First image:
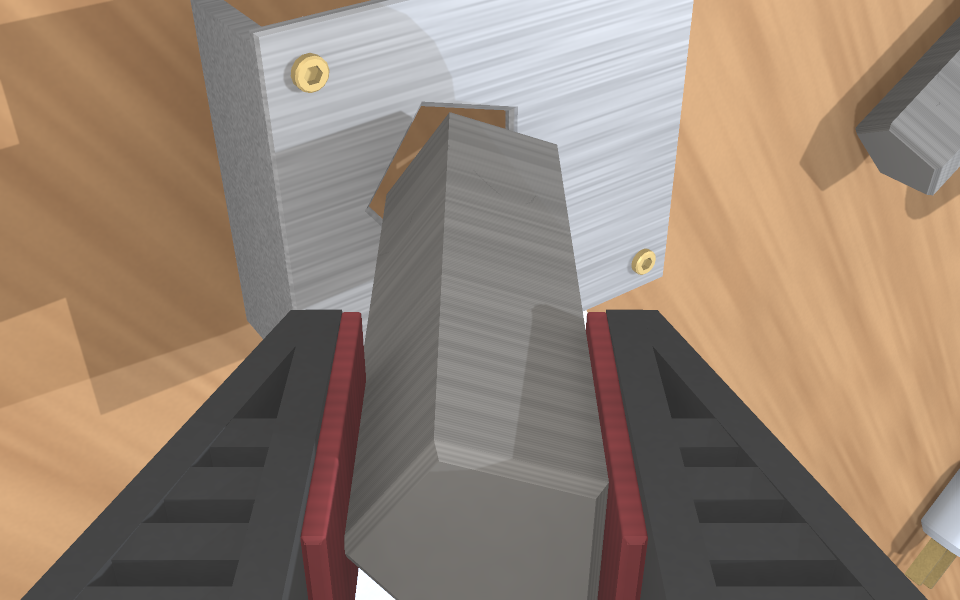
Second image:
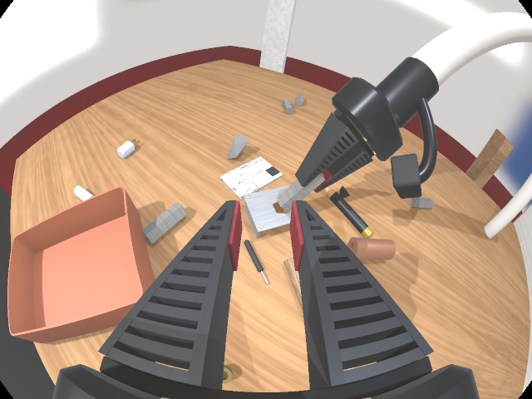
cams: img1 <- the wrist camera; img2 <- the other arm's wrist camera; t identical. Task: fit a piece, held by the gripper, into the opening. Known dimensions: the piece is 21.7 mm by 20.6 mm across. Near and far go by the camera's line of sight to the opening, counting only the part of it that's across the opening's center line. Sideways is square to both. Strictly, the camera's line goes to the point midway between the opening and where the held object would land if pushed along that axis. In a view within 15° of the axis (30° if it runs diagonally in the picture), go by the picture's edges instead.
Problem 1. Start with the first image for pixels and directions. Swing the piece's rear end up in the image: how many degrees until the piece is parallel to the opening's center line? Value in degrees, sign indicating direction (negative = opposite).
22
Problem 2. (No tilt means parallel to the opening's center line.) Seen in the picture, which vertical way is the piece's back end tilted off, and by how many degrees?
Down, 22°
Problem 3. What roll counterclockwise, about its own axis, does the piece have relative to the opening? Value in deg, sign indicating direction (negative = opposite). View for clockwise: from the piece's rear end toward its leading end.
-1
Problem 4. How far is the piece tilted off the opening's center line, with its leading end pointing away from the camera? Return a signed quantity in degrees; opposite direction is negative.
27
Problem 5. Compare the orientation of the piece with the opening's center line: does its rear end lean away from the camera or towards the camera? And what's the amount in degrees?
towards, 27°
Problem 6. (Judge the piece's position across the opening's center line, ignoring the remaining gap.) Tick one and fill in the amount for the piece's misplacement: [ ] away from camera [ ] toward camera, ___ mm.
Toward camera, 1 mm
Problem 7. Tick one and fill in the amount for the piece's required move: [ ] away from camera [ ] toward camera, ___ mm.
Away from camera, 1 mm
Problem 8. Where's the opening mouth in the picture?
[452, 181]
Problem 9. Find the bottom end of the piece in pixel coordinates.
[479, 190]
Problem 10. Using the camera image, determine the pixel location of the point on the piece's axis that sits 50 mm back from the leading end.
[481, 470]
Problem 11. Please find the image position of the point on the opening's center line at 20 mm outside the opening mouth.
[547, 251]
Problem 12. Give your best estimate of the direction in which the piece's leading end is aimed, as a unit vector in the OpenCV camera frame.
[0.00, -0.56, 0.83]
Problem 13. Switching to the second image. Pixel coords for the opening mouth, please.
[281, 206]
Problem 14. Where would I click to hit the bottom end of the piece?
[283, 204]
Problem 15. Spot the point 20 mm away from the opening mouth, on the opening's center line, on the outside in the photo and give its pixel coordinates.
[284, 196]
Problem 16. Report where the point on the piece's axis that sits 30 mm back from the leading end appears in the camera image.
[300, 188]
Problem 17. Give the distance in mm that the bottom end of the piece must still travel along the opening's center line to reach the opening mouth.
6 mm
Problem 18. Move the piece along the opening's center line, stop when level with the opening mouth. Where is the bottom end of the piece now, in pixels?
[282, 207]
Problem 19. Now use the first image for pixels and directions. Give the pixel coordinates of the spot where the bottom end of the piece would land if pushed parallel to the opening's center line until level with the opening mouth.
[453, 171]
